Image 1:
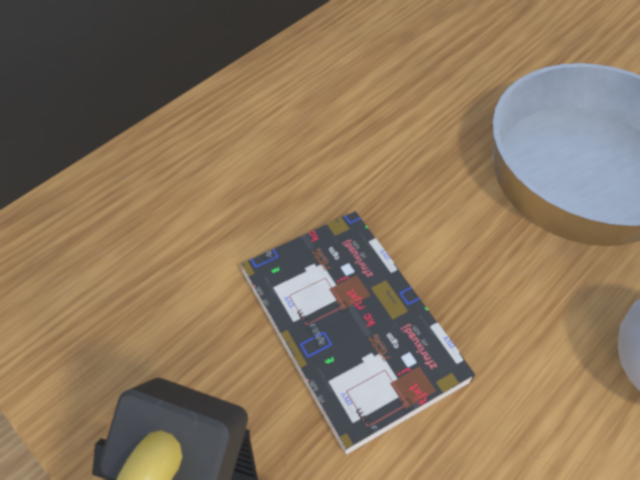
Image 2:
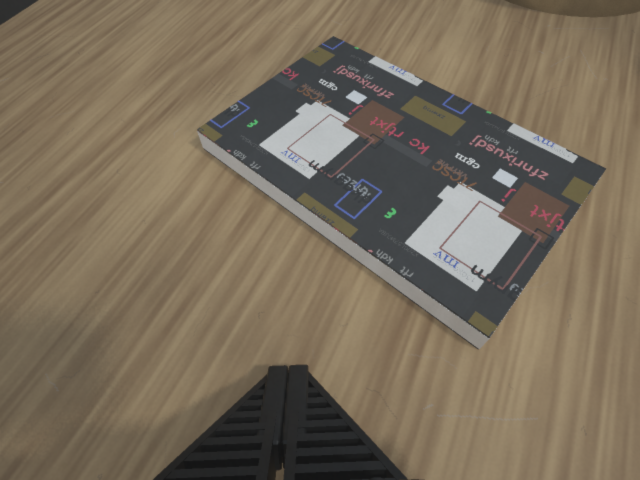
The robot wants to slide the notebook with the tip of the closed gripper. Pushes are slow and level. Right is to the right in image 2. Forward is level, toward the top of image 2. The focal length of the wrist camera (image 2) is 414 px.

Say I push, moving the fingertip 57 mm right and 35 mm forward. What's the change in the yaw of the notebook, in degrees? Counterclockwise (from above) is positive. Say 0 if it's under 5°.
15
